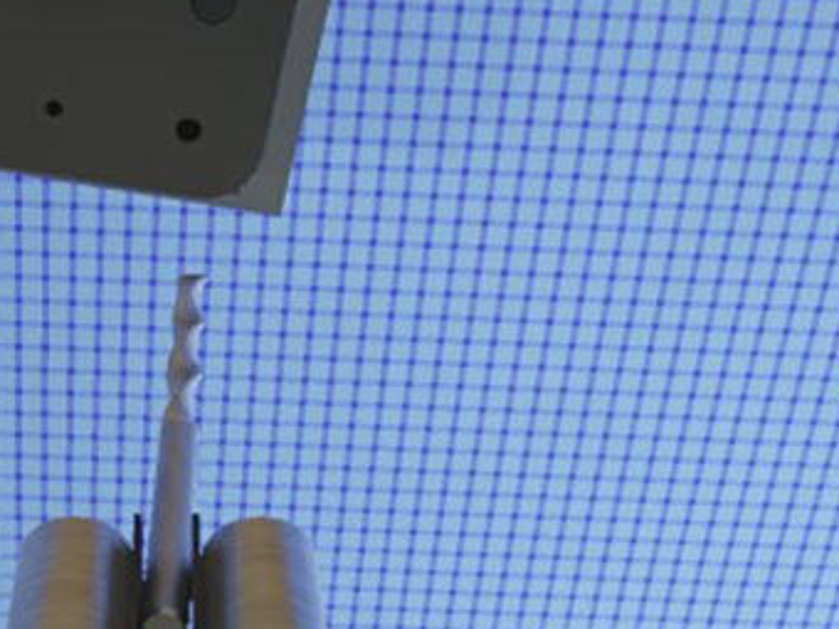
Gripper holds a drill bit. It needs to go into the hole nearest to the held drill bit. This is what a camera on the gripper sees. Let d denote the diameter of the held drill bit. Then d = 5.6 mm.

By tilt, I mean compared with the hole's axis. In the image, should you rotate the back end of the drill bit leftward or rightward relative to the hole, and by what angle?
Rightward, 3°

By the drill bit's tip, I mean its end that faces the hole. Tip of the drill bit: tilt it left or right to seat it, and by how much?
Left by 3°

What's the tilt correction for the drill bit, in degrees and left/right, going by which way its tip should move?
3° left

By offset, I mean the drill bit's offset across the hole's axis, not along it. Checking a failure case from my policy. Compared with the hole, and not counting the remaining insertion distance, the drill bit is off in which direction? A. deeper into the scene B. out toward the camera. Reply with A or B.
A

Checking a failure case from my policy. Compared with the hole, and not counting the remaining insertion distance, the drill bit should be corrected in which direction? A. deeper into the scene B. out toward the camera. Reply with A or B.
B

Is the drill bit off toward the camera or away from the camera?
away from the camera
